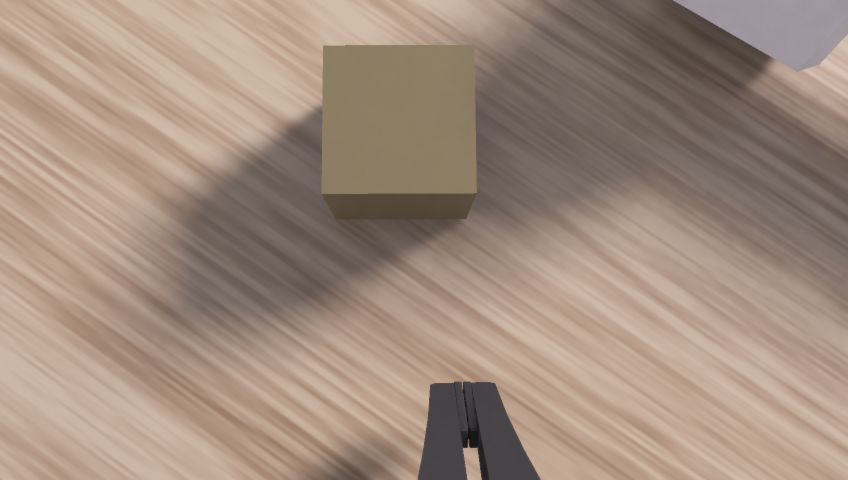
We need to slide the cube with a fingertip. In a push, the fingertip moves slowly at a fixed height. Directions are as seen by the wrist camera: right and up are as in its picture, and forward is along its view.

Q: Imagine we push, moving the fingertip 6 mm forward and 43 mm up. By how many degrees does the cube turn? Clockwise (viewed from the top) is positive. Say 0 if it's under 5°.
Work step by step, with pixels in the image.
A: The push goes from (462, 389) to (460, 173).
In the image, it goes mostly up.
The center of mass is at (399, 138).
The push's line passes right of the center of mass.
Pushing up, right of the center of mass, turns it counterclockwise.
Answer: -15
